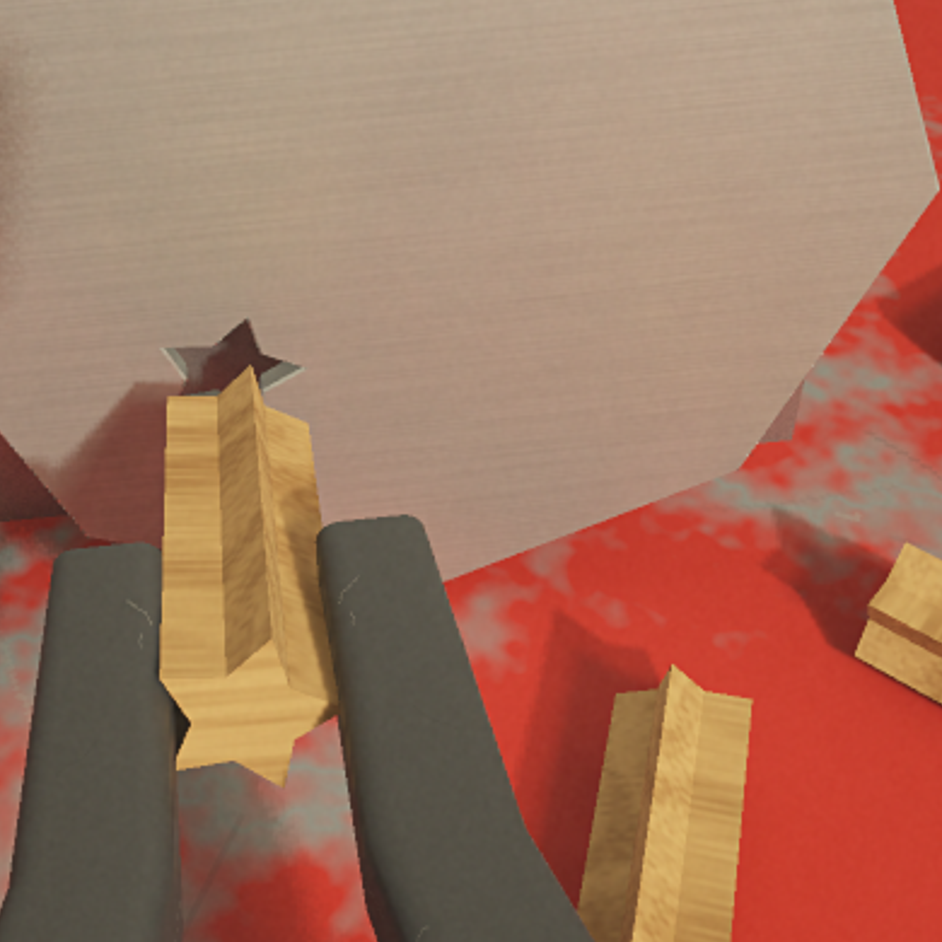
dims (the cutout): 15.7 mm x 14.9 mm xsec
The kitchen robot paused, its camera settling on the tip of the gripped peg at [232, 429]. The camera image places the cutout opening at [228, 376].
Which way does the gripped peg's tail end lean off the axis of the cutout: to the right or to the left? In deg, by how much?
1° left

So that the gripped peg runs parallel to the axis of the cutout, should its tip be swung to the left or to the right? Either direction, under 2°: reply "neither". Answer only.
neither

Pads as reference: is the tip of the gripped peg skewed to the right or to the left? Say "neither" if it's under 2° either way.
neither

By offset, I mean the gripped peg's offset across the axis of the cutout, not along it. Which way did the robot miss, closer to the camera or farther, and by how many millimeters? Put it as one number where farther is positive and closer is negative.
-3.1 mm

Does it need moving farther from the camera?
Yes.

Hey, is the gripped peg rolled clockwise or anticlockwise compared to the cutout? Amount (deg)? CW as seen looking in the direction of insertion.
0°

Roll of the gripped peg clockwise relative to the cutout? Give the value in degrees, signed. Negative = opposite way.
0

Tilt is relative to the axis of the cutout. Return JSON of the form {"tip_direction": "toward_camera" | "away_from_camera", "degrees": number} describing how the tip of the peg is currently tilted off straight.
{"tip_direction": "away_from_camera", "degrees": 12}

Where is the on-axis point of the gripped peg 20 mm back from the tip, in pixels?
[238, 547]

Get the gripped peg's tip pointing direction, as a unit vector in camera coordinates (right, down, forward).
[-0.05, -0.39, 0.92]

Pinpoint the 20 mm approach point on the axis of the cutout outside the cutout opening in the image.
[241, 511]

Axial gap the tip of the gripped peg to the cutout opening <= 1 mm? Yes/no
No

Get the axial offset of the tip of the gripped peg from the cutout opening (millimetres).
11.6

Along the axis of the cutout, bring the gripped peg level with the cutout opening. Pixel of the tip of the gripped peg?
[225, 355]
